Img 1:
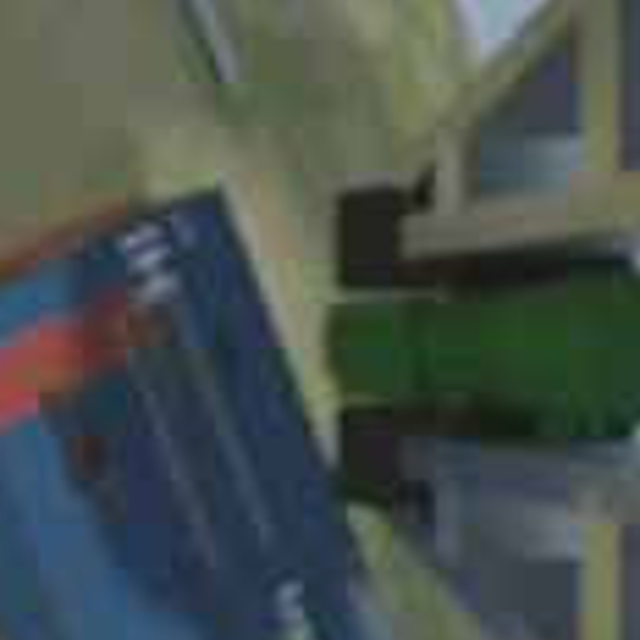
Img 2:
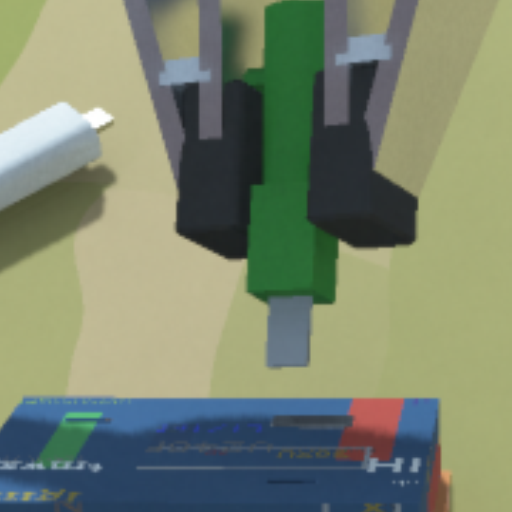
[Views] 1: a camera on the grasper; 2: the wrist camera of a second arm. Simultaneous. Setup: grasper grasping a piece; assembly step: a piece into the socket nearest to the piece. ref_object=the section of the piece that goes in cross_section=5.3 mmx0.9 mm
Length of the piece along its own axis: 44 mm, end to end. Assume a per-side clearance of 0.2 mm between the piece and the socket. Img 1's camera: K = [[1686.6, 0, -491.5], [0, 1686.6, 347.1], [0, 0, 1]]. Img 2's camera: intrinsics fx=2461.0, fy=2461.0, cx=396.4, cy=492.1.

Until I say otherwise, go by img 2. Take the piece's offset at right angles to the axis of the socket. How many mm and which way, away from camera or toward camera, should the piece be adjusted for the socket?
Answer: 3.7 mm toward the camera.

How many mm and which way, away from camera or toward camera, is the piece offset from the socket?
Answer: 3.7 mm away from the camera.

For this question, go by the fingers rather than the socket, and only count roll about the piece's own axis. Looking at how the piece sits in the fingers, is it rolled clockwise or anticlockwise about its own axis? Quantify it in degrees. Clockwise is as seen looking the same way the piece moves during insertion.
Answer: Hard to tell from this view: somewhere between 13° clockwise and 18° anticlockwise. I'd look again from closer, or from another side.

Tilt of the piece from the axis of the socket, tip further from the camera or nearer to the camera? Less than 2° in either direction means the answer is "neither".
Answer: Nearer

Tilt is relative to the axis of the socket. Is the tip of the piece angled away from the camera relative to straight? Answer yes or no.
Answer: no

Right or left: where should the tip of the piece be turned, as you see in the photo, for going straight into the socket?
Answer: right

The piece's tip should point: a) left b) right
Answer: b

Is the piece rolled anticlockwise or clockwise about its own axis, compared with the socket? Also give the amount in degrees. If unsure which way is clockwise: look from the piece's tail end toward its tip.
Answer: Unclear from this view: probably between 33° clockwise and 3° clockwise. A closer look or another angle would help.

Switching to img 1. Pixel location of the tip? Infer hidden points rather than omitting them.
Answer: x=325, y=347

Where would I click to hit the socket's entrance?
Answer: x=230, y=350

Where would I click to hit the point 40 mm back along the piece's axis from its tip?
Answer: x=603, y=347

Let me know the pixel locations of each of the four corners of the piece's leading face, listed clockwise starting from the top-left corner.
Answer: x=318, y=320, x=327, y=319, x=332, y=375, x=322, y=376

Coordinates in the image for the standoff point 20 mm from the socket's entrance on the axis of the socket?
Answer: x=413, y=316

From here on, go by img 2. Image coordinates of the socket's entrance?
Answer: x=291, y=481

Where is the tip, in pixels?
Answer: x=287, y=366

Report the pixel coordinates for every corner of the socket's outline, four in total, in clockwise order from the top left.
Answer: x=268, y=479, x=316, y=479, x=315, y=483, x=267, y=482

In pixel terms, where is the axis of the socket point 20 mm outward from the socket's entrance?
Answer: x=286, y=318

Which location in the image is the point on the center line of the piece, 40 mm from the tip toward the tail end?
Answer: x=304, y=44

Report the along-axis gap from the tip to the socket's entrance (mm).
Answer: 13.1 mm

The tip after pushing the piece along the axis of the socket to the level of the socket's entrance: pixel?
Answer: x=290, y=471

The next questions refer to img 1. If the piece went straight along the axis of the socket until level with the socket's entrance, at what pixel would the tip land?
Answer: x=210, y=367

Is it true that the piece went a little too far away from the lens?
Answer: No

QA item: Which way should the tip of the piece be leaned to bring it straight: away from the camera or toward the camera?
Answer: The tip should be leaned 28° toward the camera.

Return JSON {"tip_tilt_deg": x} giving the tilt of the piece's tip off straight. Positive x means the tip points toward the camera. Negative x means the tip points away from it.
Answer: {"tip_tilt_deg": -28}
